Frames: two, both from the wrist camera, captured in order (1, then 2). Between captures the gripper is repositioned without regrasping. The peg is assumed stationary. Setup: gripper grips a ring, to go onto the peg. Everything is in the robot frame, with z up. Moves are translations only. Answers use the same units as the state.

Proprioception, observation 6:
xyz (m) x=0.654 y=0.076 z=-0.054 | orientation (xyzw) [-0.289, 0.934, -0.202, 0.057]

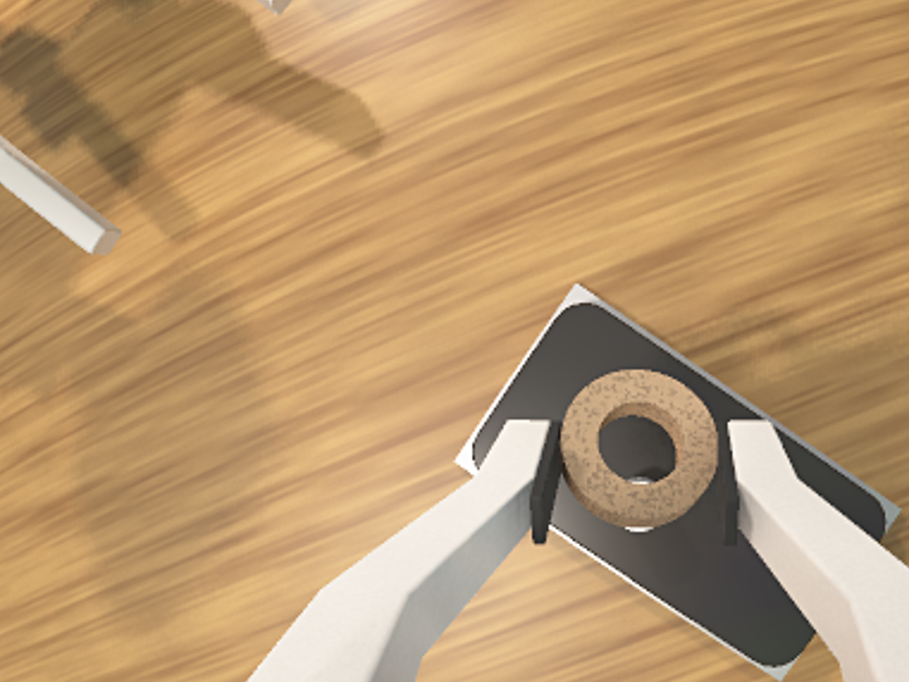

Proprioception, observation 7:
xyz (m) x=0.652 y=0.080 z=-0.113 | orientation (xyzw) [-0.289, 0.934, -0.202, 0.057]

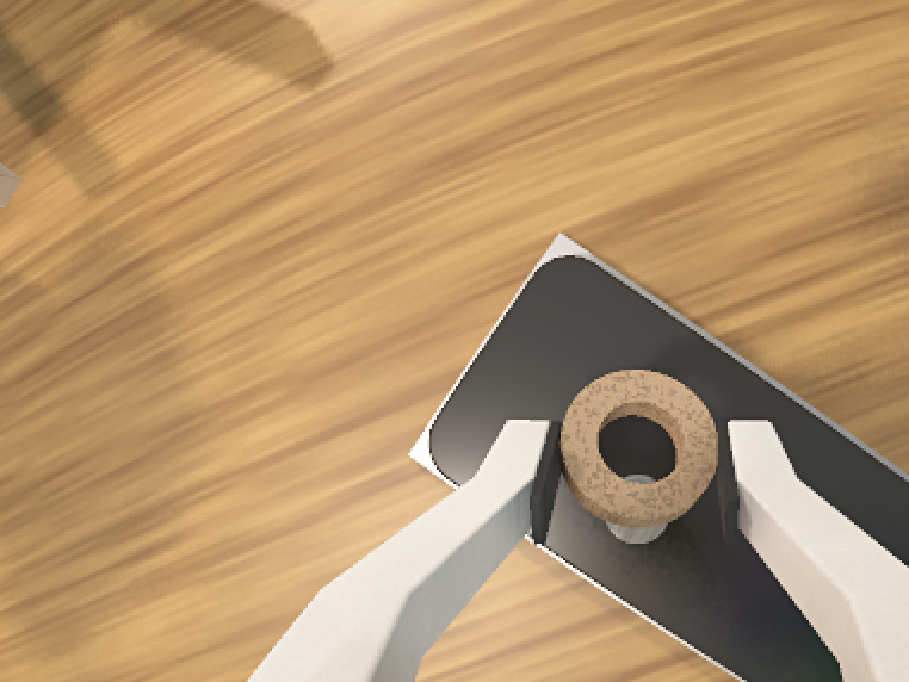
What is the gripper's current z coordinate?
-0.113 m
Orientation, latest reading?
[-0.289, 0.934, -0.202, 0.057]
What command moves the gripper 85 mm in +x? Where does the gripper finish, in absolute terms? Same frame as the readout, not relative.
x=0.737 y=0.080 z=-0.113
